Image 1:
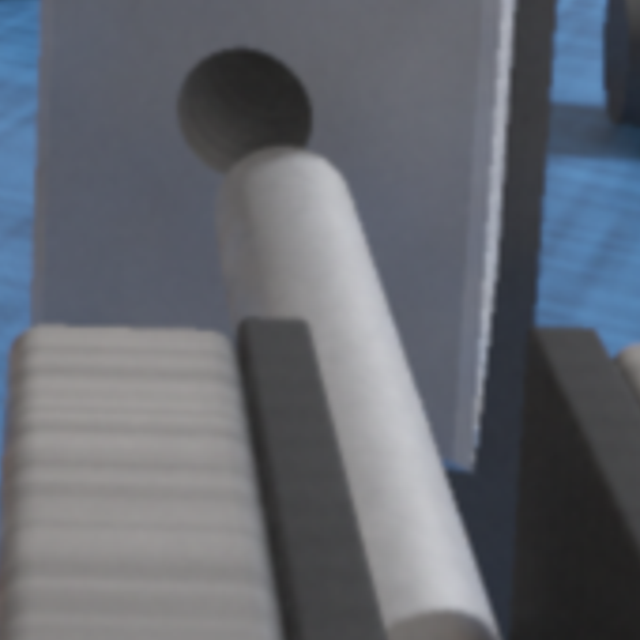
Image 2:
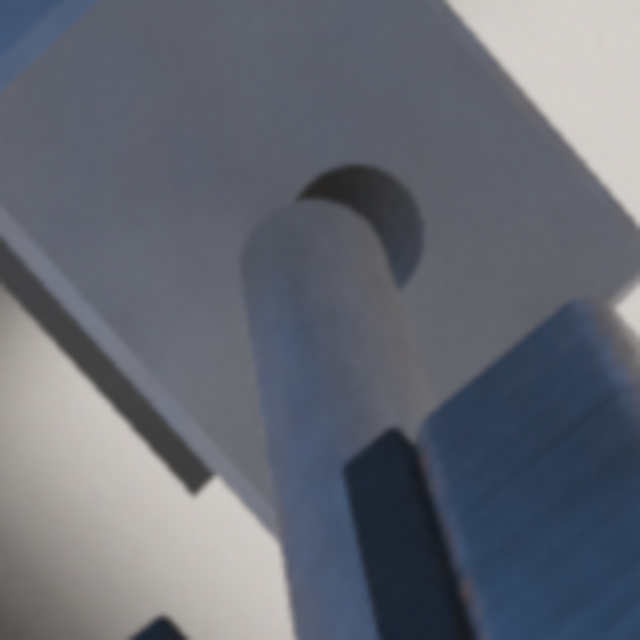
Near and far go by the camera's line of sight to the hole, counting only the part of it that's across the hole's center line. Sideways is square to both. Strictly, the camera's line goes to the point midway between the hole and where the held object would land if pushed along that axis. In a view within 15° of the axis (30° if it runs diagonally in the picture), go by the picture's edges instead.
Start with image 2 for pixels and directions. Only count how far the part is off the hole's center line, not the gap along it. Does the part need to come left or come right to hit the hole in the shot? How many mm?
Right, 4.0 mm
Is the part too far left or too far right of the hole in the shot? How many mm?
Left, 4.0 mm
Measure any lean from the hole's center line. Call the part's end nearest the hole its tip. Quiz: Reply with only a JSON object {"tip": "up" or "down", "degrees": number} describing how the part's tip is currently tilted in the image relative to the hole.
{"tip": "up", "degrees": 9}
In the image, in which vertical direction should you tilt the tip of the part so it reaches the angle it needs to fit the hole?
Down
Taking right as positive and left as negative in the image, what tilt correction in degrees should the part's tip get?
-11°
